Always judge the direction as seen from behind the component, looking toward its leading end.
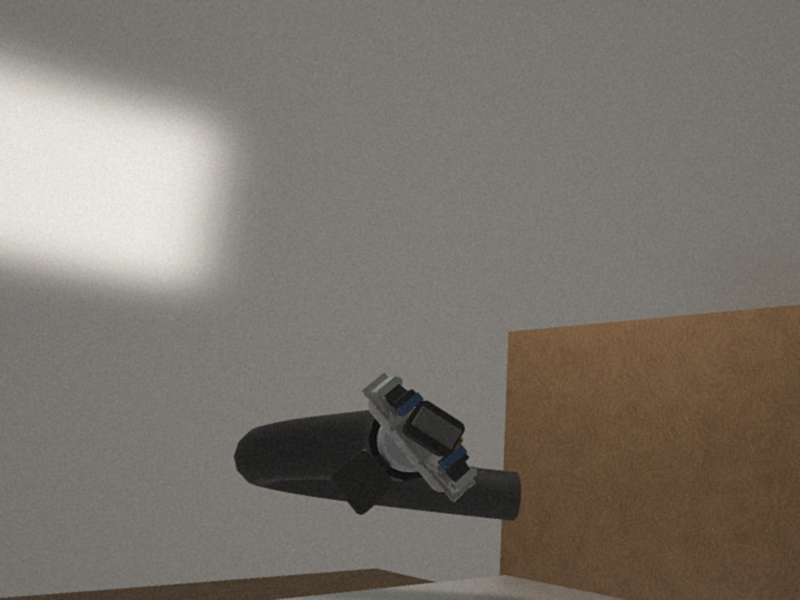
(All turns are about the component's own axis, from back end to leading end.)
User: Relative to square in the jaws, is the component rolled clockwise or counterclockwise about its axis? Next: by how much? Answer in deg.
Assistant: clockwise, 17.9°

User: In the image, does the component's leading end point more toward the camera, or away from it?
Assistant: toward

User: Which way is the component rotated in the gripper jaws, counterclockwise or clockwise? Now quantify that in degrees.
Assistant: clockwise, 17.9°
